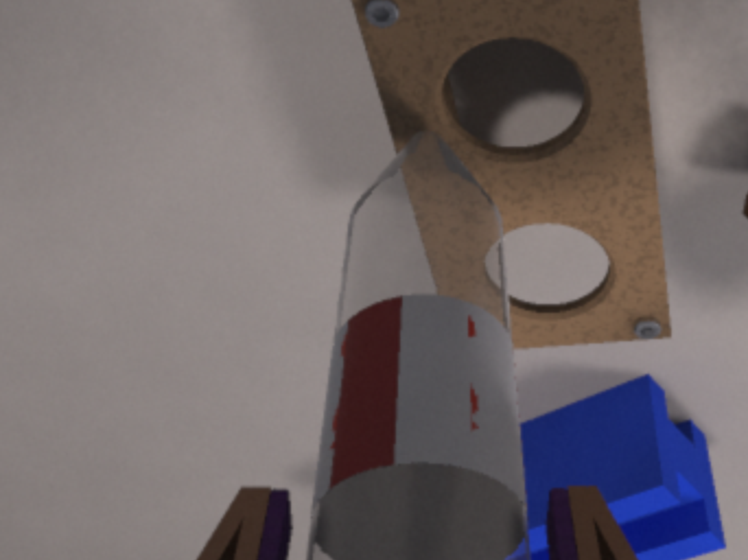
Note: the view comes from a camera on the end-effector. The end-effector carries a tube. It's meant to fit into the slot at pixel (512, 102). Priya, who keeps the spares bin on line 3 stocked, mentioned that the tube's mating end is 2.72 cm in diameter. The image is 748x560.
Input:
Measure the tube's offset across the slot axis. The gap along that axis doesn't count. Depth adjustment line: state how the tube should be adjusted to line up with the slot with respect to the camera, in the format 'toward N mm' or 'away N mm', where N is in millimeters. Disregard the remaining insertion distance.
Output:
toward 9.7 mm
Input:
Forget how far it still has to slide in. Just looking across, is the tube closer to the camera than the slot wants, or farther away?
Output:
farther away
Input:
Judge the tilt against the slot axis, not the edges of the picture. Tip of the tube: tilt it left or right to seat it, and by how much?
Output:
Right by 5.1°
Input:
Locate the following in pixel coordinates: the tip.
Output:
[427, 144]
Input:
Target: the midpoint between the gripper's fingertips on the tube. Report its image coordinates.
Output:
[420, 506]
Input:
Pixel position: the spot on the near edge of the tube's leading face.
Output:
[428, 130]
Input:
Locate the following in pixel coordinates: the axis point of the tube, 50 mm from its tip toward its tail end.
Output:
[423, 350]
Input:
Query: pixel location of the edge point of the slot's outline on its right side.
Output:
[584, 109]
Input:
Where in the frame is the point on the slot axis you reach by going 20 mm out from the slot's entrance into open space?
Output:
[510, 167]
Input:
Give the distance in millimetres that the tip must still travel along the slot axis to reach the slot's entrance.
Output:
3.6 mm
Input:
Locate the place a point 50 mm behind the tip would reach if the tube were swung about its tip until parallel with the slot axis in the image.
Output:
[394, 348]
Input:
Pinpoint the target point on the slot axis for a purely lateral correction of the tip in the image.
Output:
[512, 113]
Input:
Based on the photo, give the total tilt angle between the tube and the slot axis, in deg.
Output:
5.1 deg
